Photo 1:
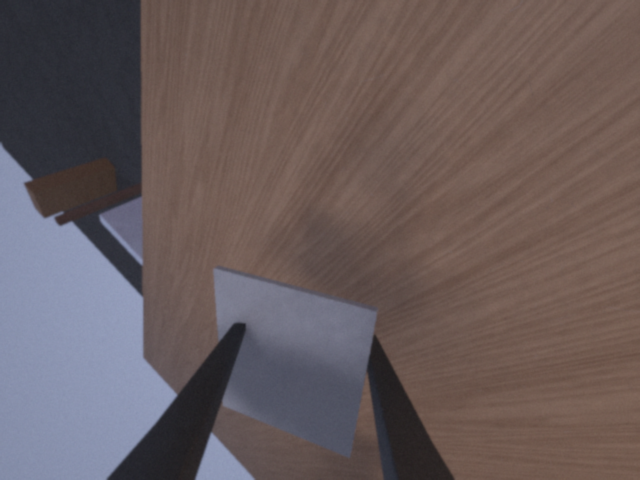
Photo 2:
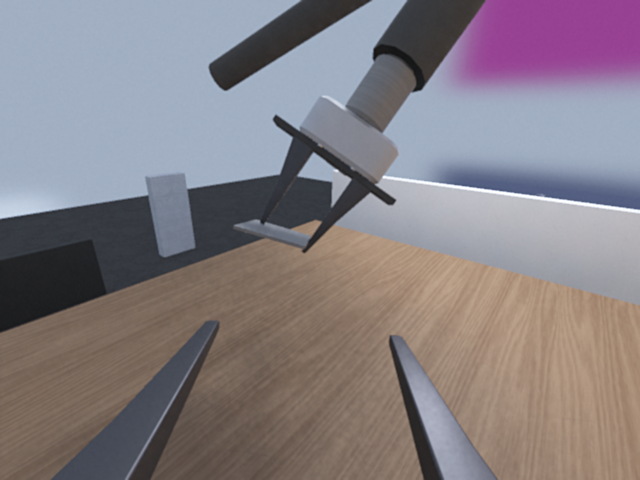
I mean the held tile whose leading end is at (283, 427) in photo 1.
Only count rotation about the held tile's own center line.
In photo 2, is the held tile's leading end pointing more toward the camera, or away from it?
Toward
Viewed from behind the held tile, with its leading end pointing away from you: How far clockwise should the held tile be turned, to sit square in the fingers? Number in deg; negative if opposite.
-19
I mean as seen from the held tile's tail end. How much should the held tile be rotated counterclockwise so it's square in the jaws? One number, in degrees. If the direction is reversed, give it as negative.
19
